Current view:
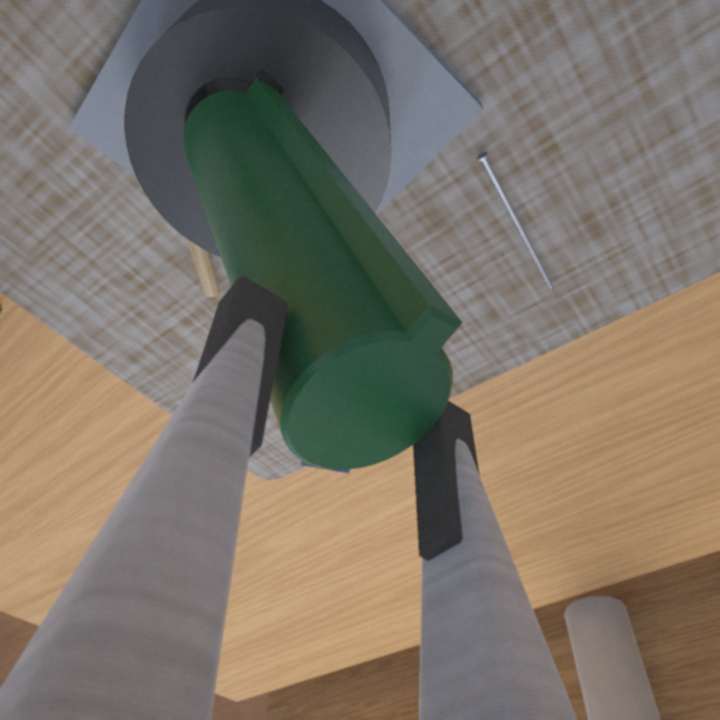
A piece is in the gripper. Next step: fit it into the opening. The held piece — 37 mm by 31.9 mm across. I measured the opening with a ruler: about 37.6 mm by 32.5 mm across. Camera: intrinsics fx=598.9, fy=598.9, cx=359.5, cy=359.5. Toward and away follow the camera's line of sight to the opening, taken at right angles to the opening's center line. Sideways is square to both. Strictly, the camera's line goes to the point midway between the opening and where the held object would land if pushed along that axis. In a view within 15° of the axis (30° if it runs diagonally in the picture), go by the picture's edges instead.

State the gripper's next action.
Tilt the piece's rear end 17.0° to the left and 12.3° further from the camera, pivoting on its tip. Twist it 3.7° clockwise, as seen from its rear end. Shift the piece 1 mm to the left and 1 mm nearer to the camera. Then guide it straight in.
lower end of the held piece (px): [232, 140]
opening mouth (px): [234, 130]
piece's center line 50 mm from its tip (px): [266, 206]
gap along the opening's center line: 6 mm
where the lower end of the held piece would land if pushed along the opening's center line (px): [235, 134]
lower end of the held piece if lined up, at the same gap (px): [231, 137]
